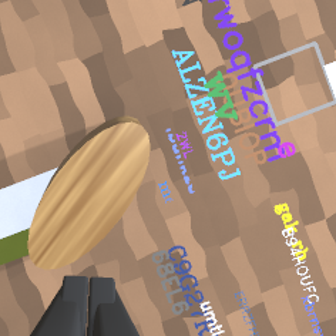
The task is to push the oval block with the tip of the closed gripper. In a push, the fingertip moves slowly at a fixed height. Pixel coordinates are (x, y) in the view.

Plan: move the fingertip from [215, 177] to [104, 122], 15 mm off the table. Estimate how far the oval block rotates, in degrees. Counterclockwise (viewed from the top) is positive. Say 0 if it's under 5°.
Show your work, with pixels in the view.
In the view, it goes mostly left.
The center of mass is at [89, 188].
The push's line passes above the center of mass.
Pushing left, above the center of mass, turns it counterclockwise.
Answer: 37
